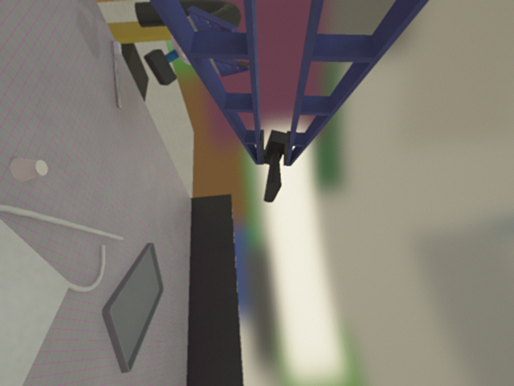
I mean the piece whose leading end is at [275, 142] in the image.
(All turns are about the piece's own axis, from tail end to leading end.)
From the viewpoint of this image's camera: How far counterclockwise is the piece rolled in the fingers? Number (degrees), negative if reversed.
-13
